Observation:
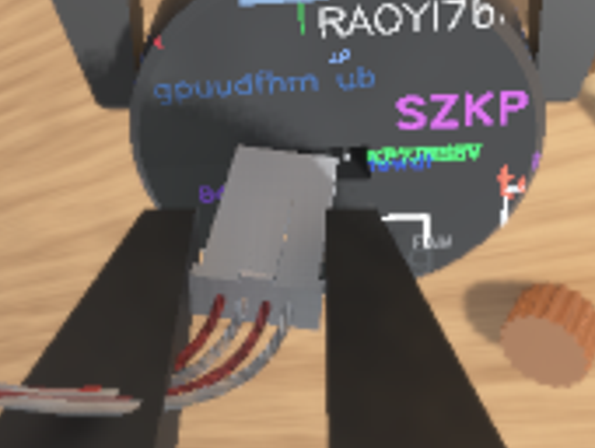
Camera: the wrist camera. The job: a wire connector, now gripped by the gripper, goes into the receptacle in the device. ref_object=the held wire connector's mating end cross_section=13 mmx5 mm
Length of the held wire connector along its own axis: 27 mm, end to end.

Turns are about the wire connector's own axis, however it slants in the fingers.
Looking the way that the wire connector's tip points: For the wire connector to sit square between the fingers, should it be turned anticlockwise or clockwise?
anticlockwise

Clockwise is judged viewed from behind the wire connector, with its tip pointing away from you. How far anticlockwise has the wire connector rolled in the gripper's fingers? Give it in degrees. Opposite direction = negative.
-4.6
